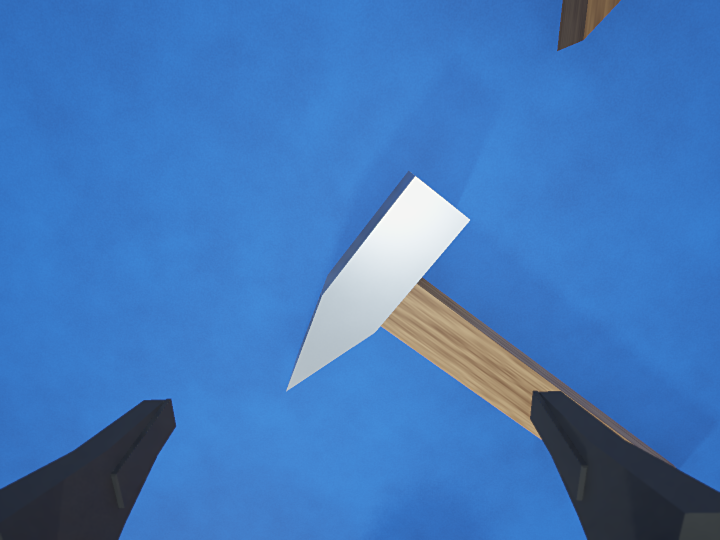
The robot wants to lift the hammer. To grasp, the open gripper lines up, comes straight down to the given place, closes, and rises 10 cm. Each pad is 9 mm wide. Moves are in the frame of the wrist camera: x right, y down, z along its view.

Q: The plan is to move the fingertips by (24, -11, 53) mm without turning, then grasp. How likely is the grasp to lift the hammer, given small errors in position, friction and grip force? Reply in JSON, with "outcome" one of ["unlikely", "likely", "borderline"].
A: {"outcome": "unlikely"}
